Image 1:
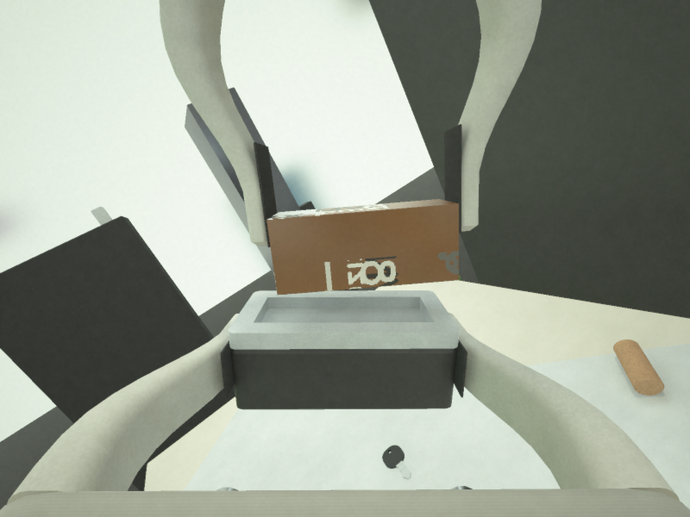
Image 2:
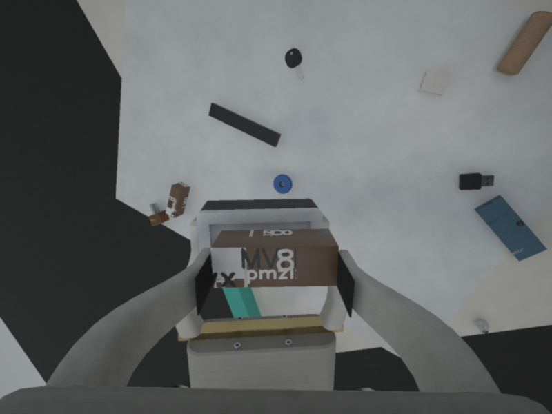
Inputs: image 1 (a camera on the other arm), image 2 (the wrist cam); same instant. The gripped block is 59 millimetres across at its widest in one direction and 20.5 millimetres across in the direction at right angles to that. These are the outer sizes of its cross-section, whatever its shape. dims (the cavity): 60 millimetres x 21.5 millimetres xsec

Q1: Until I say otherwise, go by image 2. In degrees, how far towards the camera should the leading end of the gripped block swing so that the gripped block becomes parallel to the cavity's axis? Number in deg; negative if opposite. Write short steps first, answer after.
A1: Leading end at (275, 246)
20 mm back along its center line: (274, 263)
If it were straight, that would be at (278, 264)
The difference has a component of 1.6 px closer to the camera
At about 1.85 px/mm, that's 1.6 / 1.85 = 0.9 mm
Its tail end leans asin(0.9 / 20) = 3° that way, so its leading end points farther from the camera
Answer: 3

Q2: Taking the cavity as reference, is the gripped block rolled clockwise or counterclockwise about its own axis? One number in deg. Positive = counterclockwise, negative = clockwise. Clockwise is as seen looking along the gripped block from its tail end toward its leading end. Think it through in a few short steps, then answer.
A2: Across its leading end, its midline runs from (222, 247) to (328, 246)
Matched to the cavity, that would run from (222, 246) to (328, 246)
So it's rolled about 1° counterclockwise
Answer: 1

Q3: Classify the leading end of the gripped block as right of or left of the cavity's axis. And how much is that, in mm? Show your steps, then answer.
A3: Leading end at (275, 246), cavity at (261, 239)
Gap along the axis ≈ 11.5 mm
Pushed straight in, it lands at (273, 238)
Its miss has a component of 12.7 px right
Scale that way ≈ 1.67 px/mm
Offset = 12.7 / 1.67 = 7.6 mm
Answer: 7.6 mm right

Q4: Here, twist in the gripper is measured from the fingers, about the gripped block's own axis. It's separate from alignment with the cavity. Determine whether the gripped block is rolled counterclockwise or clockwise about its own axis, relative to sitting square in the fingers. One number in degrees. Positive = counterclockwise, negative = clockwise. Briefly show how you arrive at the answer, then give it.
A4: Across its leading end, its midline runs from (222, 247) to (328, 246)
Square in the fingers, that would run from (222, 246) to (328, 247)
So it's rolled about 2° counterclockwise
Answer: 2
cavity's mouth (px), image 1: (343, 308)
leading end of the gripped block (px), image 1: (365, 278)
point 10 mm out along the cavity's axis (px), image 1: (343, 282)
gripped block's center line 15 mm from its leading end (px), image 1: (362, 236)
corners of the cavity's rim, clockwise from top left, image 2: (209, 224), (311, 221), (310, 254), (211, 257)
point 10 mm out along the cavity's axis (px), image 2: (261, 246)
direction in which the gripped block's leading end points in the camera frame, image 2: [0.00, -0.25, 0.97]
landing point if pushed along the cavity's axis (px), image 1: (364, 308)

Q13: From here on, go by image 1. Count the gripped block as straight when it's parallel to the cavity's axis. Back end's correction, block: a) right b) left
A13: a
